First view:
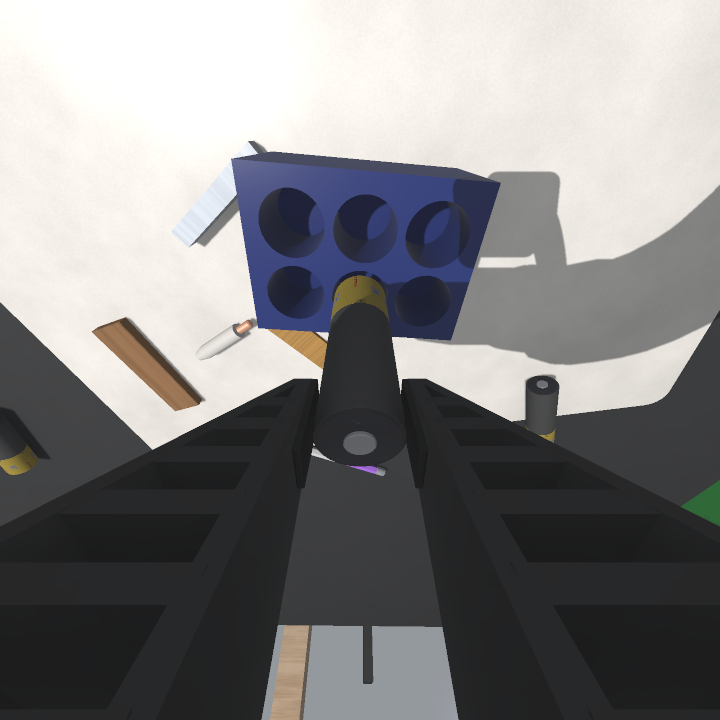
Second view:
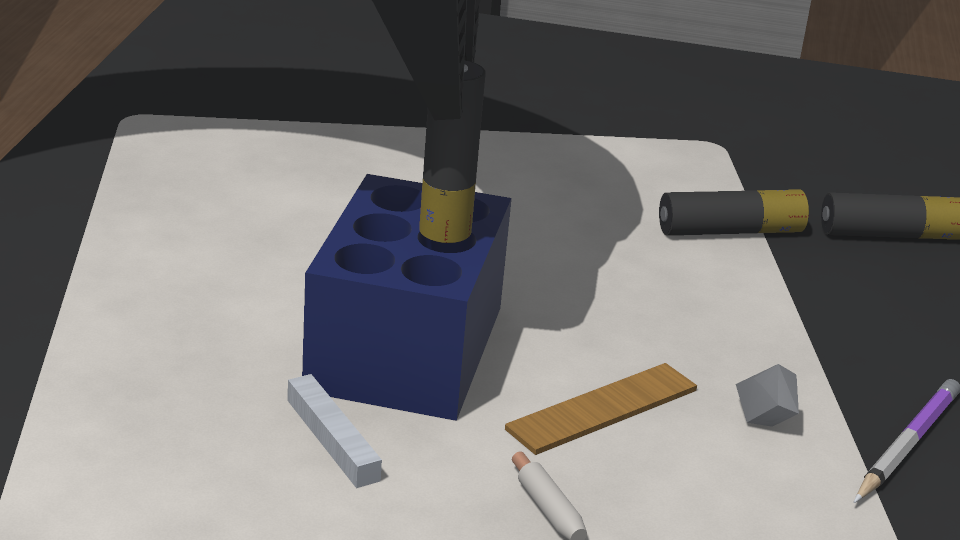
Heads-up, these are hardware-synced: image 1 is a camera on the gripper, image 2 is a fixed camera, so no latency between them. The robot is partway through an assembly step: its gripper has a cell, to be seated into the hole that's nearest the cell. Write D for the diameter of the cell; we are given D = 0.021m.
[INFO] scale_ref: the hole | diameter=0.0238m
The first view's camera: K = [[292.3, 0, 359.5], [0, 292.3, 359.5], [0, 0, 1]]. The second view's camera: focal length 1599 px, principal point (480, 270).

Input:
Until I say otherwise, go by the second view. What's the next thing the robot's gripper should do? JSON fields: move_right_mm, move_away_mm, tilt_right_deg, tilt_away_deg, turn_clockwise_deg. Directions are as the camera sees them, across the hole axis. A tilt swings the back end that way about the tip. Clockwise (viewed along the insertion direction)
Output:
{"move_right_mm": 0.9, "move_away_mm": -0.1, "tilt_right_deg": 0, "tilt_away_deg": 0, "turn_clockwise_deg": 0}
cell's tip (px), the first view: (360, 299)
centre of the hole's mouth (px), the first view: (360, 298)
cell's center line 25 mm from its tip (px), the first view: (360, 332)
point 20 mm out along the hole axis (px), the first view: (360, 322)
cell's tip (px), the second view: (445, 230)
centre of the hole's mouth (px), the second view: (446, 238)
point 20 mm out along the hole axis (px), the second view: (450, 194)
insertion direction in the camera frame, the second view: [-0.08, 0.86, 0.50]
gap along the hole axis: 3 mm
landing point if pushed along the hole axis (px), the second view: (444, 238)
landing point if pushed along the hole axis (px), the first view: (360, 296)
